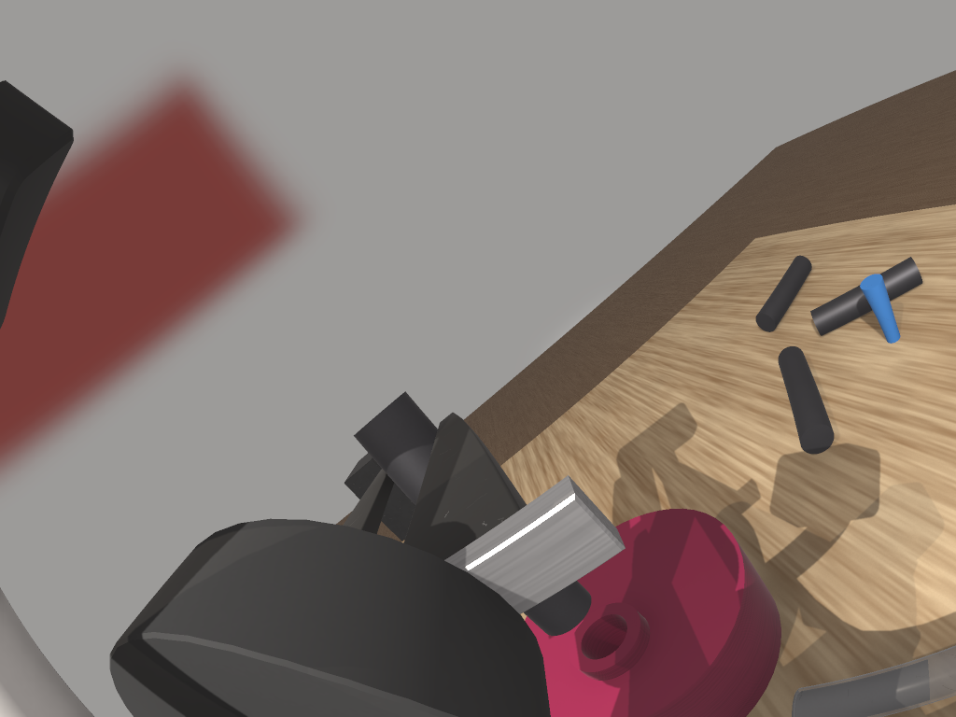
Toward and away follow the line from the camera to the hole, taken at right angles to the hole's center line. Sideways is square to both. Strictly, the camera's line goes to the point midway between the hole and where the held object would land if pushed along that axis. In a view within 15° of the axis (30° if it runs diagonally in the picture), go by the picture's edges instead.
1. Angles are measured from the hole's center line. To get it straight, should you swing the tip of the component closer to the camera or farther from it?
farther
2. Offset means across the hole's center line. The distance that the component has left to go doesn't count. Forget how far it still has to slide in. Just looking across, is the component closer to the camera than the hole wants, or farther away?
closer
